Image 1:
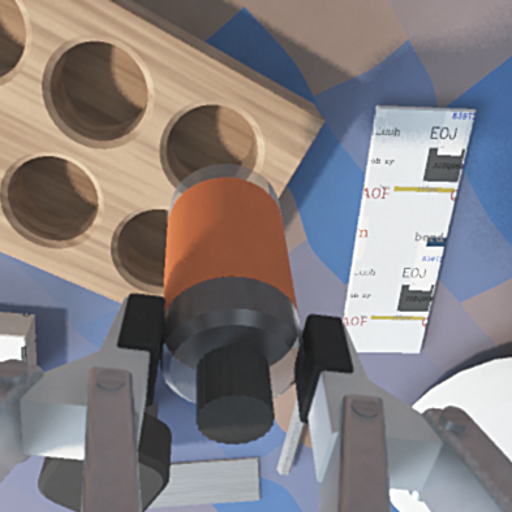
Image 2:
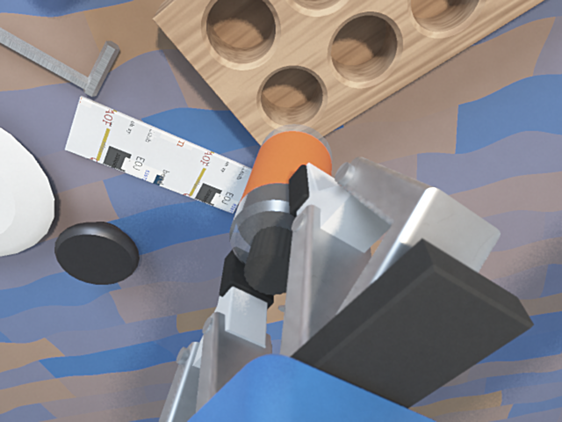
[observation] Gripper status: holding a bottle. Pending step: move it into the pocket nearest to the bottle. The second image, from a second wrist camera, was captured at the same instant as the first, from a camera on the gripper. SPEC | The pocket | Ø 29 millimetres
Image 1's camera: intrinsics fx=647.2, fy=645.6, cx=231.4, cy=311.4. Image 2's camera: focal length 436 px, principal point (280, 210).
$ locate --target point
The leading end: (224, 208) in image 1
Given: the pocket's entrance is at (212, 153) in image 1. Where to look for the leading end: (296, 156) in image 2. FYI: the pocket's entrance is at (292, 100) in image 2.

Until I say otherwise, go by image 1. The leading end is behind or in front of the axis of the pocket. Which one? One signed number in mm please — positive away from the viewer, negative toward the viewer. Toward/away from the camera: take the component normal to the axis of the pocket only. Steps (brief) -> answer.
Image 1: leading end at (224, 208), pocket at (212, 153)
Image 2: leading end at (296, 156), pocket at (292, 100)
Let g be the gap along the axis, d the offset away from image 1's camera, and s the offset to the right in image 1
s ≈ 2.1 mm
In image 1 it looks 13.8 mm out along the axis: 0.28 g + 0.96 d - 0.02 s = 13.8
In image 2 it looks 20.6 mm out along the axis: 0.43 g - 0.49 d + 0.76 s = 20.6
Solving: g = 45.5 mm, d = 1.1 mm
Answer: 1.1

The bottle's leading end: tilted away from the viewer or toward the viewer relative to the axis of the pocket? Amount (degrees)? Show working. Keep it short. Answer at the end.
Leading end at (224, 208)
50 mm back along its center line: (231, 349)
If it were straight, that would be at (233, 306)
The difference has a component of 44.9 px away from the viewer
At about 4.45 px/mm, that's 44.9 / 4.45 = 10.1 mm
Its back end leans asin(10.1 / 50) = 12° that way, so its leading end points toward the viewer
Answer: Toward, 12°

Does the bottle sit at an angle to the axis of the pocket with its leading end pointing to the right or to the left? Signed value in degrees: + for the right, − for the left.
1
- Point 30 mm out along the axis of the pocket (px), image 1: (214, 185)
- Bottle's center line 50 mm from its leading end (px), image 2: (279, 234)
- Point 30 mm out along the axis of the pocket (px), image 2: (297, 132)
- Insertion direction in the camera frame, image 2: [-0.05, -0.63, 0.77]
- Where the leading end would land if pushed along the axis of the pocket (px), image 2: (288, 103)
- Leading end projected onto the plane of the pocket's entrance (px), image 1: (219, 156)
